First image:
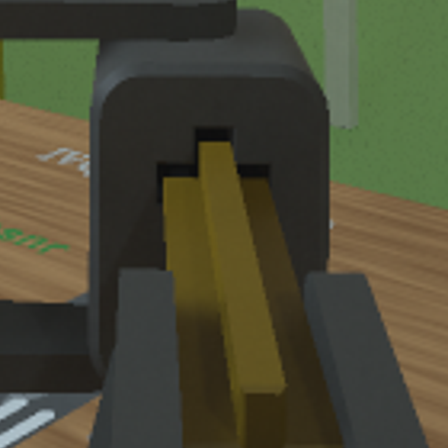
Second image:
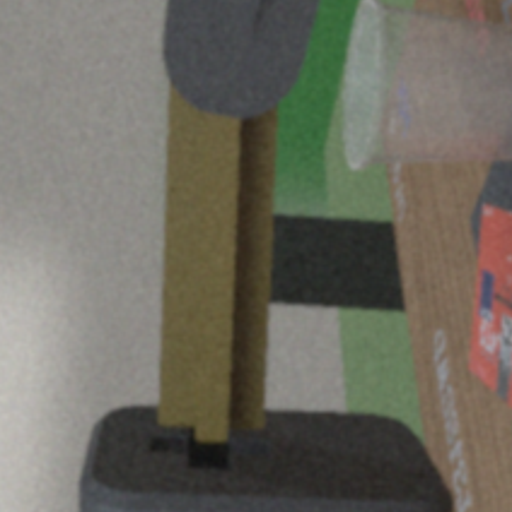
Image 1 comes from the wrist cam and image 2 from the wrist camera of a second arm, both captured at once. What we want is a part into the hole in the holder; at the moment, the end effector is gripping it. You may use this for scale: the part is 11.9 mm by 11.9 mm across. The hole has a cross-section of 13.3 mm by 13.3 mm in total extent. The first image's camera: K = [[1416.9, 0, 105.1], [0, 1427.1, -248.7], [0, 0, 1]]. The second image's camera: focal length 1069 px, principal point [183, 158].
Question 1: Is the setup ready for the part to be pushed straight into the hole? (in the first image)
Yes. It's lined up and straight, so guide it straight in.
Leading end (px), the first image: [214, 191]
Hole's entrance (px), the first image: [213, 184]
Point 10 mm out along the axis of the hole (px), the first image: [218, 213]
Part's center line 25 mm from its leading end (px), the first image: [228, 273]
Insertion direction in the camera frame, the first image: [0.02, -0.01, 1.00]
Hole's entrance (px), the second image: [209, 444]
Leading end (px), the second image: [210, 423]
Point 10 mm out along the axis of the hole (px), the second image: [213, 360]
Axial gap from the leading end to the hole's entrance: 3 mm
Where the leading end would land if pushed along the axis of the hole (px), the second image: [209, 444]
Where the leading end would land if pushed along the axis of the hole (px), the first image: [213, 184]
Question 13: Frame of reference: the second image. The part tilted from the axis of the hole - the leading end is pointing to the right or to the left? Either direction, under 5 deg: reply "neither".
neither
